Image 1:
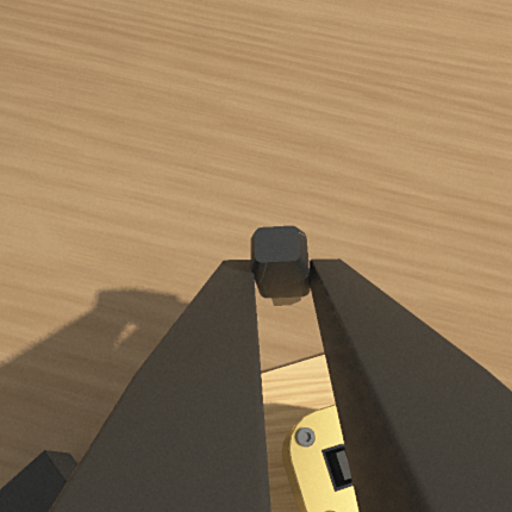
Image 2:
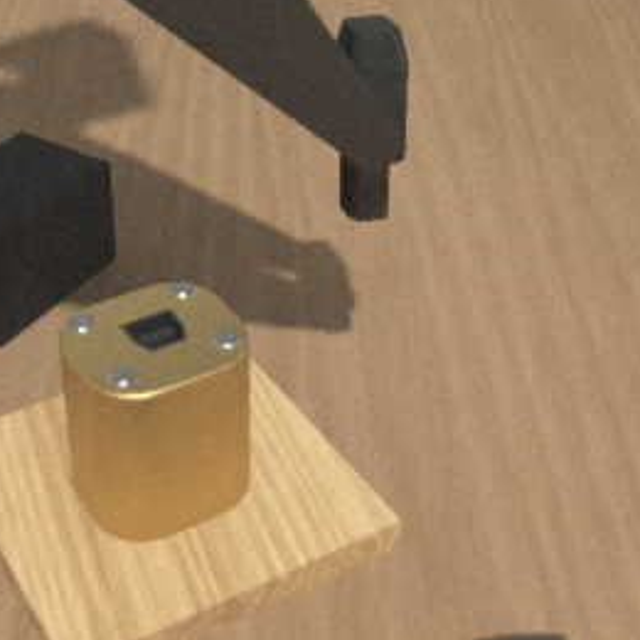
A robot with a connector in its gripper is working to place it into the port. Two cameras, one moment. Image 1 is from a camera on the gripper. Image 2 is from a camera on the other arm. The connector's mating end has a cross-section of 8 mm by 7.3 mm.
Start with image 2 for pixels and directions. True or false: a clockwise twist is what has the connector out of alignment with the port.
True
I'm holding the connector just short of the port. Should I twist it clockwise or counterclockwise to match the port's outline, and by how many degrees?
Counterclockwise, 16 degrees.
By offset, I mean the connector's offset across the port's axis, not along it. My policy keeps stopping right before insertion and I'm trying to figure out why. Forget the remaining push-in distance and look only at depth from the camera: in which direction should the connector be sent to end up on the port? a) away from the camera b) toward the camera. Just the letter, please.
b
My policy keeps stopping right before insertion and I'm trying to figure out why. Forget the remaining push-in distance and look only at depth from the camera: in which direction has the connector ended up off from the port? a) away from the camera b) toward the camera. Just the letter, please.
a
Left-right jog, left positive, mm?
37.2 mm
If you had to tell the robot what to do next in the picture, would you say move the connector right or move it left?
I'd say move it left.
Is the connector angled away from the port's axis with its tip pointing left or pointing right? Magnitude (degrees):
right, 1°
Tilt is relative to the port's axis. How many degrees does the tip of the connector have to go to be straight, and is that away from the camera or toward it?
7°, away from the camera
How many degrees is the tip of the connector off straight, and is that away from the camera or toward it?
7°, toward the camera
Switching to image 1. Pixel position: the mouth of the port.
(345, 465)
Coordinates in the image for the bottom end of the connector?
(287, 290)
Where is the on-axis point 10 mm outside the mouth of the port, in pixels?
(351, 464)
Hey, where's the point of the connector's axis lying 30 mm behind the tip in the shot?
(279, 253)
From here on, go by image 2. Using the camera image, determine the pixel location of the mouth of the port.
(156, 331)
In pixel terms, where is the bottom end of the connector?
(366, 212)
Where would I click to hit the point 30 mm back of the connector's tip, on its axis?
(370, 58)
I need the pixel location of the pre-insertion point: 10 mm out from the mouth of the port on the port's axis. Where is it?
(154, 284)
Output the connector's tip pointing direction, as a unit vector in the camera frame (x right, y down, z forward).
[0.03, 0.90, 0.42]
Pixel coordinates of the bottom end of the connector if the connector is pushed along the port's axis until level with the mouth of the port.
(363, 254)
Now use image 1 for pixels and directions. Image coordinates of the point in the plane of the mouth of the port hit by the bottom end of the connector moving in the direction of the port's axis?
(285, 299)
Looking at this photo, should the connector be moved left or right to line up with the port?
It should be moved right.
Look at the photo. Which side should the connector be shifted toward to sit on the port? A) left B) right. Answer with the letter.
B
